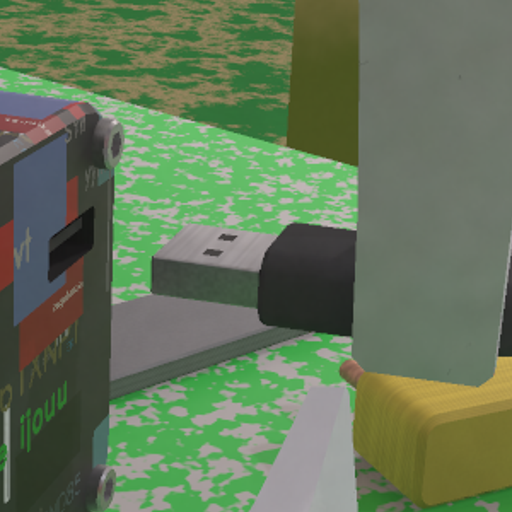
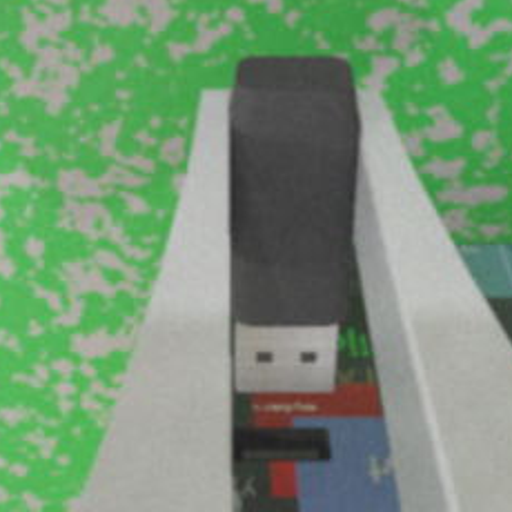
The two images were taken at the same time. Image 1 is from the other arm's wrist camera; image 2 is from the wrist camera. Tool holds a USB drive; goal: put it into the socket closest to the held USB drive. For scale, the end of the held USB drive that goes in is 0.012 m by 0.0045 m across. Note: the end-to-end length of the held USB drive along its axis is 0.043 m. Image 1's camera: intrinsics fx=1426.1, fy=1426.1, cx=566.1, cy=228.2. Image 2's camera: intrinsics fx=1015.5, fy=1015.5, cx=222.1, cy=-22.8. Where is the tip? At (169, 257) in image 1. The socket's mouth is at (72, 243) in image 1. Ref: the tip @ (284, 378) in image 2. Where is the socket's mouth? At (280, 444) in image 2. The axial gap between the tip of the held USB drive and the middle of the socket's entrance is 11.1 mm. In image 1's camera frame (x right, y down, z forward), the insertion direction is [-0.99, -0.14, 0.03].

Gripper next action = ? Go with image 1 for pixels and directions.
It's lined up and straight, so guide it straight in.
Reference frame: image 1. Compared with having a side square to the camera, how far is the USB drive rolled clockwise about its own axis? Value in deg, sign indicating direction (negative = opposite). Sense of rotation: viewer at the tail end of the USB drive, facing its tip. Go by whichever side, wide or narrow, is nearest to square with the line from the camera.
-22
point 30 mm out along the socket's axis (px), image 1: (336, 280)
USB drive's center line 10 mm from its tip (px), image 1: (257, 269)
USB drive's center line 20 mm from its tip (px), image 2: (288, 247)
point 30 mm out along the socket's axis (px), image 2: (286, 254)
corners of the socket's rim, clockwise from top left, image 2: (230, 427), (328, 427), (332, 461), (230, 461)
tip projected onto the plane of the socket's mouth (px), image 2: (281, 444)
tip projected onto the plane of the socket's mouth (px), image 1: (71, 243)
